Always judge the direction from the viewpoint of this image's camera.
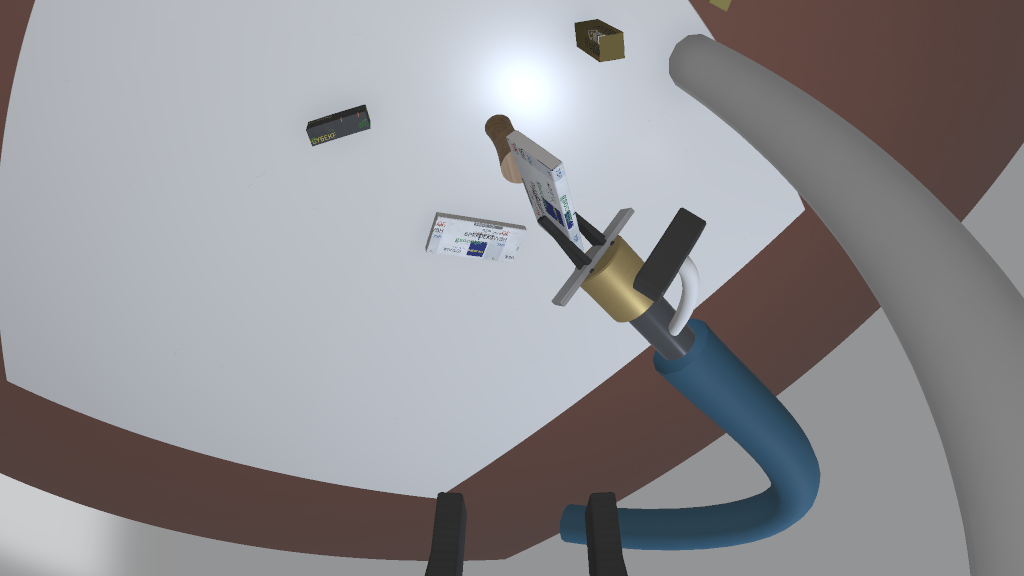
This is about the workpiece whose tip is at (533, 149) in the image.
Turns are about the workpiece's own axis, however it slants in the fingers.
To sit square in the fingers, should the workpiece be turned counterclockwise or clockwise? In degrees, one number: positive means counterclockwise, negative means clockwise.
12
